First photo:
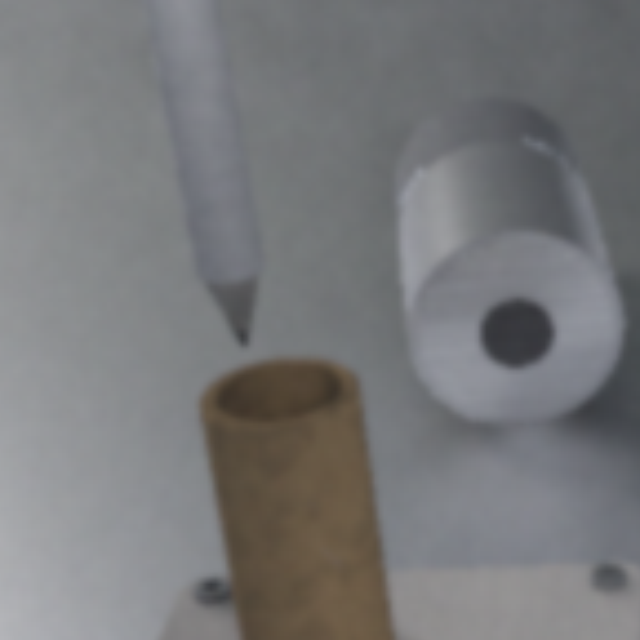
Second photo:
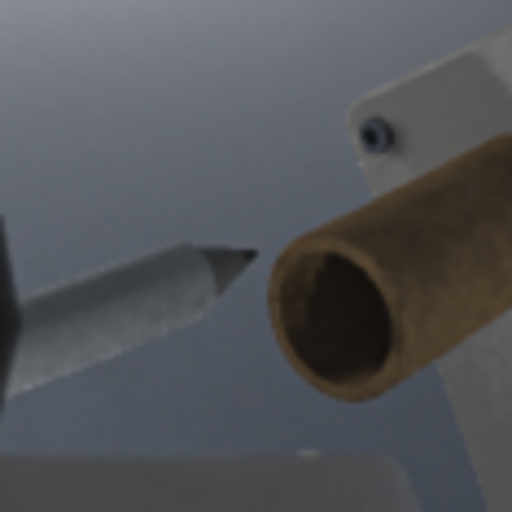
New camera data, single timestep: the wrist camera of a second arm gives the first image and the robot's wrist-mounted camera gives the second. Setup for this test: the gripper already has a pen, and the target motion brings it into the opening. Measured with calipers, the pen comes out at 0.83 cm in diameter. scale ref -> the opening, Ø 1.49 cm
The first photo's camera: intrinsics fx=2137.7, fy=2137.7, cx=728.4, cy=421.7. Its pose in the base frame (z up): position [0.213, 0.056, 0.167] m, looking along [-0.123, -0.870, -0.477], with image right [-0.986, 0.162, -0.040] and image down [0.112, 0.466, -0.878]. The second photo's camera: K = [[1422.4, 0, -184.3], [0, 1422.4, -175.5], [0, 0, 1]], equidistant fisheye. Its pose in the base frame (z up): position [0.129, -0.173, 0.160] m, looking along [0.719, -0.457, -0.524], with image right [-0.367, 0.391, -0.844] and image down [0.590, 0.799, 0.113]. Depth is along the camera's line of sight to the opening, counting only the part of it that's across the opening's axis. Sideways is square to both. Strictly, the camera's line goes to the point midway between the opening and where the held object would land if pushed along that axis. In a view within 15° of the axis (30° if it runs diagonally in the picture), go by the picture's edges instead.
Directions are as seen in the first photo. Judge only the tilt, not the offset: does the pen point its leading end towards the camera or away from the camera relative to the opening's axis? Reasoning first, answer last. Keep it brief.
Leading end at (244, 345)
30 mm back along its center line: (201, 108)
If it were straight, that would be at (205, 110)
The difference has a component of 3.3 px away from the camera
At about 2.89 px/mm, that's 3.3 / 2.89 = 1.1 mm
Its tail end leans asin(1.1 / 30) = 2° that way, so its leading end points towards the camera
Answer: towards
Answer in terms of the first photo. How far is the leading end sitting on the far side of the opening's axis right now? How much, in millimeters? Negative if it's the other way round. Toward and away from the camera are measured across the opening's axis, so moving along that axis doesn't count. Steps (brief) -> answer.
The first photo: leading end at (244, 345), opening at (279, 391)
The second photo: leading end at (254, 253), opening at (334, 319)
Let g be the gap along the axis, d the offset away from the first photo's camera, and s the offset to the right in the first photo
s ≈ -3.1 mm
In the first photo it looks 6.1 mm out along the axis: 0.89 g + 0.45 d = 6.1
In the second photo it looks -10.2 mm across the axis (down is positive): -1.0 d - 0.09 s = -10.2
Solving: g = 1.6 mm, d = 10.5 mm
Answer: 10.5
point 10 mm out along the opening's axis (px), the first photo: (267, 314)
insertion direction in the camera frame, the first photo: [0.04, 0.88, 0.48]
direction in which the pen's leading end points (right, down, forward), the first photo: [0.07, 0.89, 0.45]
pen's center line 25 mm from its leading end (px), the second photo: (70, 325)
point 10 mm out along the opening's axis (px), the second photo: (270, 354)
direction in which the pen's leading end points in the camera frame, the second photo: [0.86, -0.09, 0.49]
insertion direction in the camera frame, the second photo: [0.84, -0.11, 0.52]
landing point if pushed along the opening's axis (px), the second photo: (264, 248)
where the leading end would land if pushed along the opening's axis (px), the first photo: (246, 357)
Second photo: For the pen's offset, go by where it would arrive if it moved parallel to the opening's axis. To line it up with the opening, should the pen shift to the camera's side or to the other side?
the camera's side
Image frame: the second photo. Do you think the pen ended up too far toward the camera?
No
